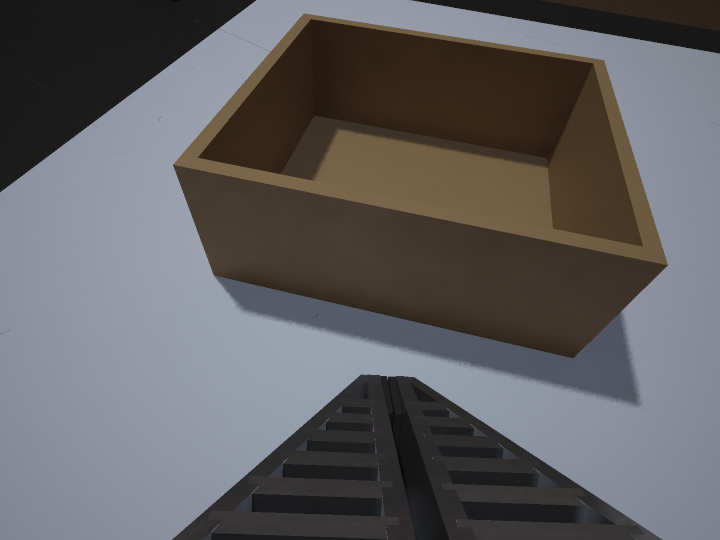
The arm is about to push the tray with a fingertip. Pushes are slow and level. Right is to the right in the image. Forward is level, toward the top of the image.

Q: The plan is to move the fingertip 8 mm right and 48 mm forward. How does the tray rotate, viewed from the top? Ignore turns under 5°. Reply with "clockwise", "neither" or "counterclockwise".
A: neither
